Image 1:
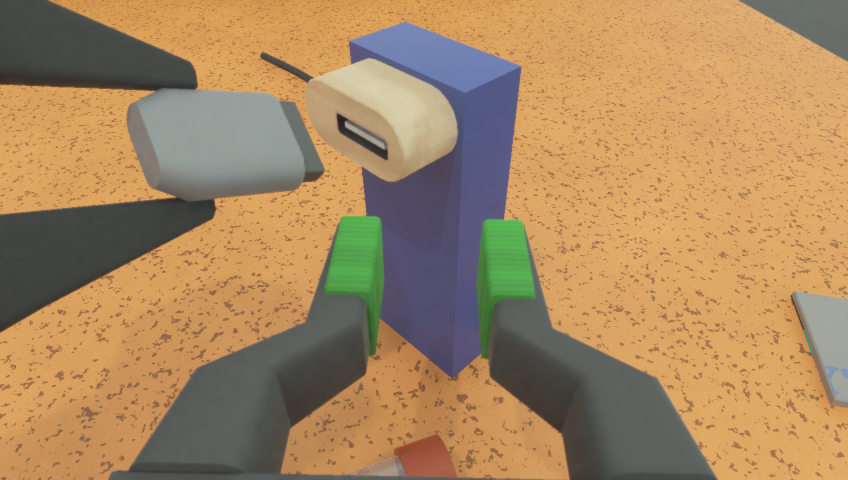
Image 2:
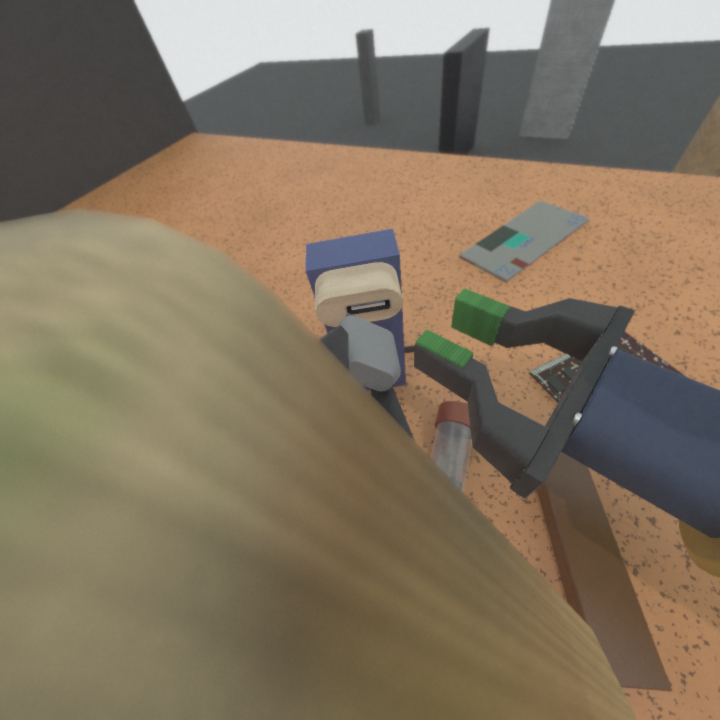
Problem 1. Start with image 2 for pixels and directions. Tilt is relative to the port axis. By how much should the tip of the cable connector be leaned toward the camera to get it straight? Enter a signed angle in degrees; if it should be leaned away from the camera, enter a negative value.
21°
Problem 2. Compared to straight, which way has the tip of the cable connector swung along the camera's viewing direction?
Away from the camera
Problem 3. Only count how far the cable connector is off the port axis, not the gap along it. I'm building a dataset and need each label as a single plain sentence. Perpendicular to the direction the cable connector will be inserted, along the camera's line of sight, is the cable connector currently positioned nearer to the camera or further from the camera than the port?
It is positioned nearer to the camera.
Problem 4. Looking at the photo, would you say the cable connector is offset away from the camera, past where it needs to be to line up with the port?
No
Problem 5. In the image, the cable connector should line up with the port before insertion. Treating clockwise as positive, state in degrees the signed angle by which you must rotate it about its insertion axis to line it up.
-35°
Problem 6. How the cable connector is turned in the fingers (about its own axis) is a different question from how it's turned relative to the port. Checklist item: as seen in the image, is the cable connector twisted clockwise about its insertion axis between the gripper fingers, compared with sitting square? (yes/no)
No
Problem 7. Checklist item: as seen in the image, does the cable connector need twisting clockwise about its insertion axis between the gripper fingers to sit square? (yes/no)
Yes
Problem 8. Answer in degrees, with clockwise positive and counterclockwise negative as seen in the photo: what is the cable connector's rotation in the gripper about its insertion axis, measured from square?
-28°
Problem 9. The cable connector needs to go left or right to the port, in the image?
Right
